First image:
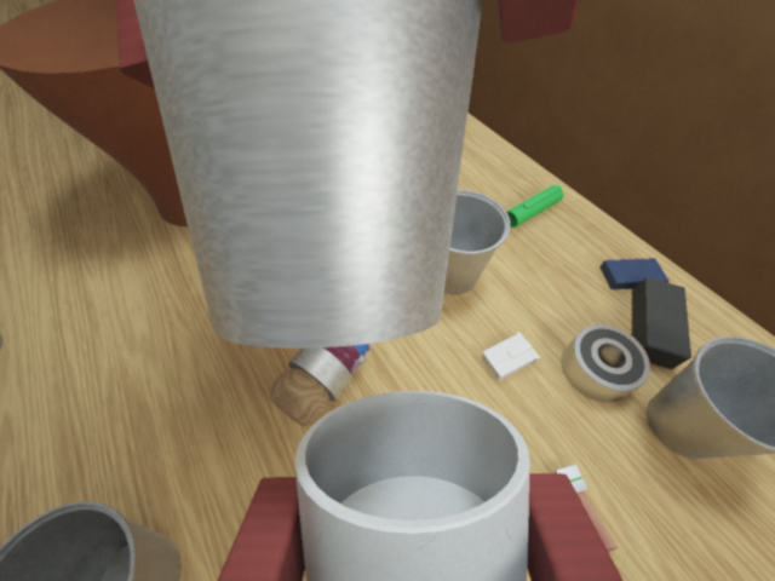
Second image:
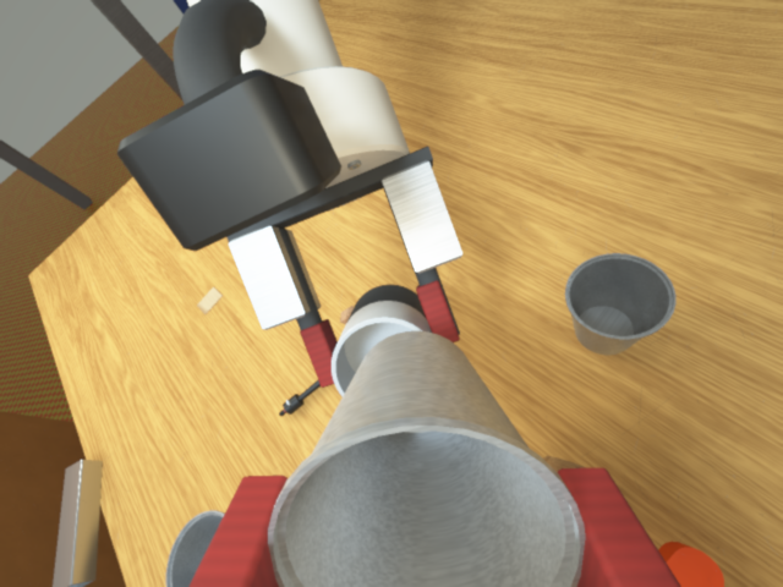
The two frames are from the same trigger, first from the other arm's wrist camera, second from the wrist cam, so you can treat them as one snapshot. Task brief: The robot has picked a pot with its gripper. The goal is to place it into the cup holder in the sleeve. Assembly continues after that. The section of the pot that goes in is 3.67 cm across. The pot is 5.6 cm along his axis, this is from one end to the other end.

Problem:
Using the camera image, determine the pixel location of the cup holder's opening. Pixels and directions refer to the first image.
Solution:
(409, 439)

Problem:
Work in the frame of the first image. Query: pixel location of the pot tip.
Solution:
(331, 317)

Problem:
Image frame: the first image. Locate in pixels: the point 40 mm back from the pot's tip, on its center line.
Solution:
(321, 66)

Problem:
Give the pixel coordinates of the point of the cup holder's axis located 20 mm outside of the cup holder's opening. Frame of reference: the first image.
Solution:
(405, 337)

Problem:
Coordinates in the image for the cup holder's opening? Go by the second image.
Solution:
(385, 369)

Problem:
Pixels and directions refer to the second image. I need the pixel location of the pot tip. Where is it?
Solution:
(415, 384)

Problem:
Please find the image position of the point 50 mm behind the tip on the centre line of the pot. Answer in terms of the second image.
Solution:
(422, 528)

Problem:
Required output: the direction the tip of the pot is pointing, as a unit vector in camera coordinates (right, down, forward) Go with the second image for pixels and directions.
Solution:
[0.03, -0.30, 0.95]

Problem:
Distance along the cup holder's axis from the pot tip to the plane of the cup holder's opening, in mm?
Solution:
25 mm

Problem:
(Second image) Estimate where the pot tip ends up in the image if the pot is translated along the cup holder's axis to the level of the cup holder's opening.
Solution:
(413, 352)

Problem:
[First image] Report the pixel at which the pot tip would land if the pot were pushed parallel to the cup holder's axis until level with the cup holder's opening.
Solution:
(341, 449)

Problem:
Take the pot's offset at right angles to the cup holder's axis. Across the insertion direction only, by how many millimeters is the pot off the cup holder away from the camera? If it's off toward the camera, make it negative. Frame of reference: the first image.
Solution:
-2 mm

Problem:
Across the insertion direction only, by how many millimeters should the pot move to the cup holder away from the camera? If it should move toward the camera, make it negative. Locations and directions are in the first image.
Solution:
+2 mm

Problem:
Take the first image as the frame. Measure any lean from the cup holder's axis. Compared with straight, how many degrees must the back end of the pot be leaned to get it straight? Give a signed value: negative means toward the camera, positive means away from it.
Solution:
-2.7°
